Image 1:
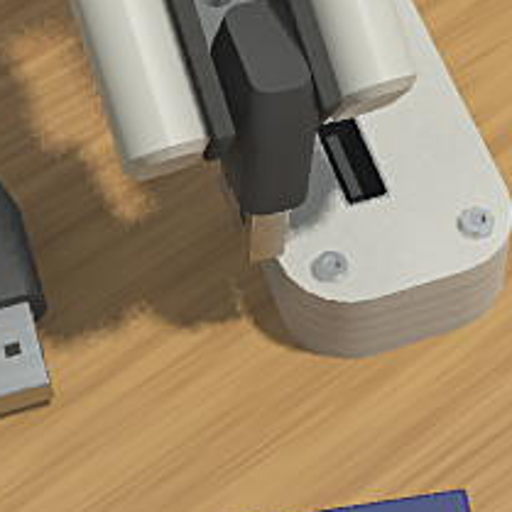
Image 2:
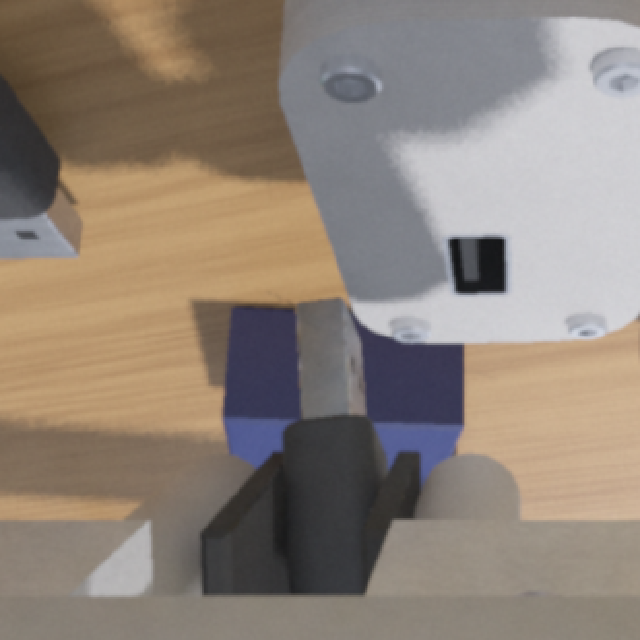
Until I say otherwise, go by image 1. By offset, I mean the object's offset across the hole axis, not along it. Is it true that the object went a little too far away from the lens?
No

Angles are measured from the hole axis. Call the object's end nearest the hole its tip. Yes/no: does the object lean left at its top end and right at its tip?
no

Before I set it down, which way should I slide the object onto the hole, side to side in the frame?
Right
